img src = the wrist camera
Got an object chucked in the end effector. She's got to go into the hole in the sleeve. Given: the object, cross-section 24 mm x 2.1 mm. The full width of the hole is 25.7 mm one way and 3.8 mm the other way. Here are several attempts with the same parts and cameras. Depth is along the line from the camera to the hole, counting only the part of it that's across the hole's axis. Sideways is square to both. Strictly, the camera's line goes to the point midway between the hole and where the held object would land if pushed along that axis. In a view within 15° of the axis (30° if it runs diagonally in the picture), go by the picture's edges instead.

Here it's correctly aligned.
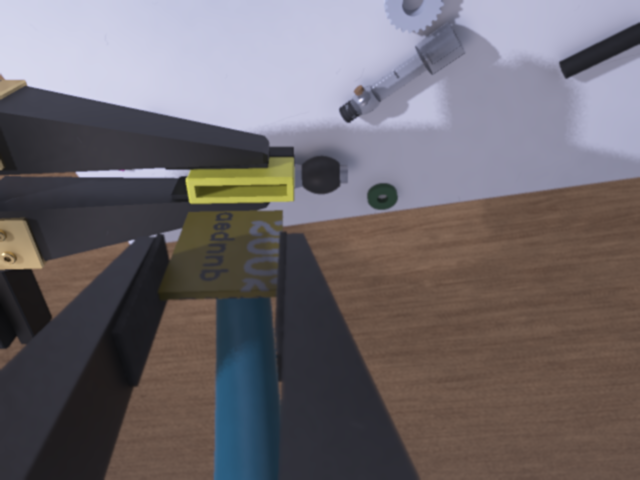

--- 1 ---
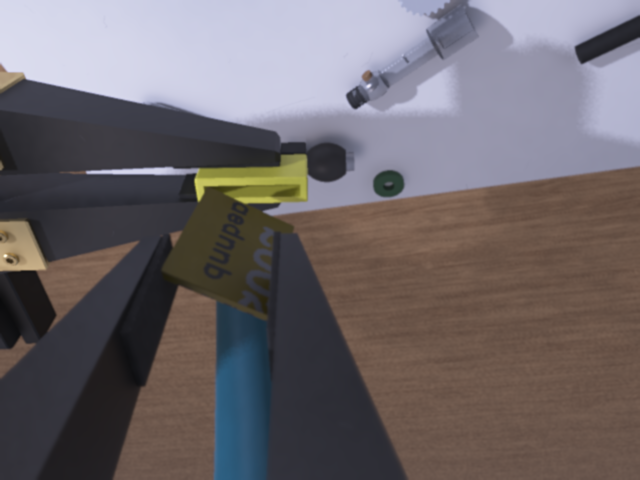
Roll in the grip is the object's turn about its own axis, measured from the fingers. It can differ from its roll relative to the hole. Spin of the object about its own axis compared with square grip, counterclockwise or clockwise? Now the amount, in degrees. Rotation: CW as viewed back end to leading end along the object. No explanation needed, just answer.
clockwise, 26.4 degrees
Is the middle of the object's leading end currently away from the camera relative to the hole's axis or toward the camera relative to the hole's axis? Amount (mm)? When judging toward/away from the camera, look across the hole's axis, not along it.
away, 0.7 mm
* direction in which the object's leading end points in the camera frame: [0.10, -0.61, 0.79]

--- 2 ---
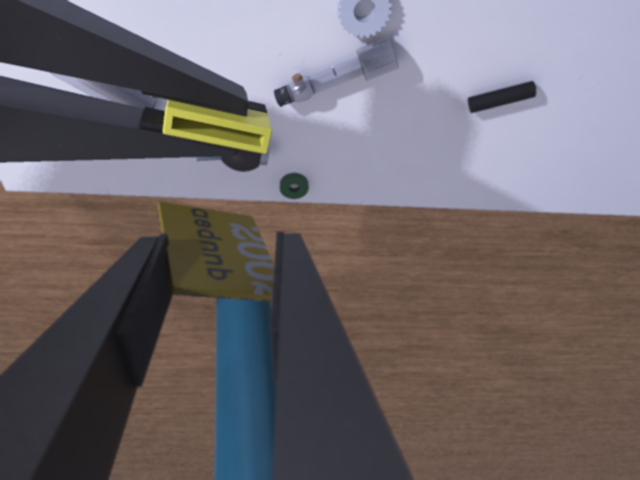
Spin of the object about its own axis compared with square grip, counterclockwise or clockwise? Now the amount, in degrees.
clockwise, 23.5 degrees
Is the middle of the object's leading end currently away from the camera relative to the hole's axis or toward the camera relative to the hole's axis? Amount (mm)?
away, 11.6 mm
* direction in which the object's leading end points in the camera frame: [-0.35, -0.57, 0.74]

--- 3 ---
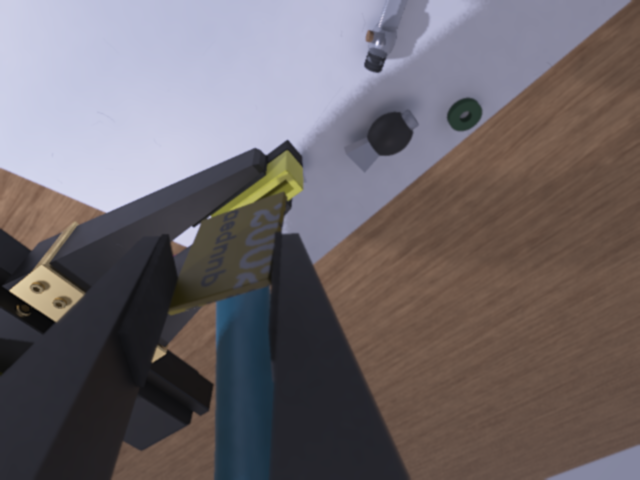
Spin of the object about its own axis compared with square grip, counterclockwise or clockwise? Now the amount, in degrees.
counterclockwise, 23.8 degrees
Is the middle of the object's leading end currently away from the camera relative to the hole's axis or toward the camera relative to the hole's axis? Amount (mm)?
toward, 6.2 mm
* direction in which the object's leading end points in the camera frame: [0.04, -0.61, 0.79]

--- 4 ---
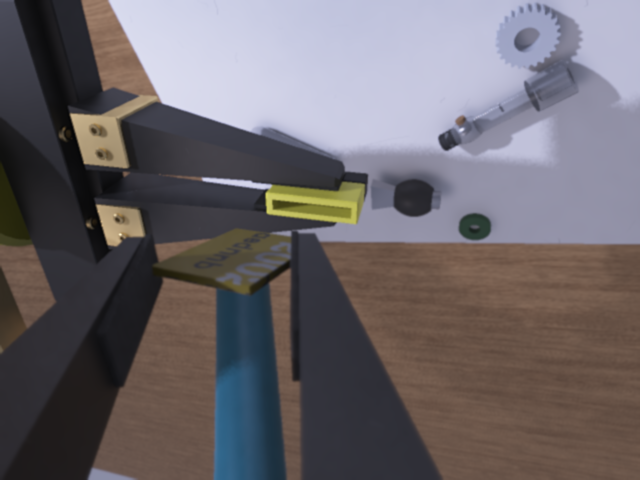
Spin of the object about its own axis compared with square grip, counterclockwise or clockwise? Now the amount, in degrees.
clockwise, 1.6 degrees
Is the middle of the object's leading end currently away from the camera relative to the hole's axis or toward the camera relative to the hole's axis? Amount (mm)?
toward, 4.4 mm
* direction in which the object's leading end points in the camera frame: [0.40, -0.27, 0.88]
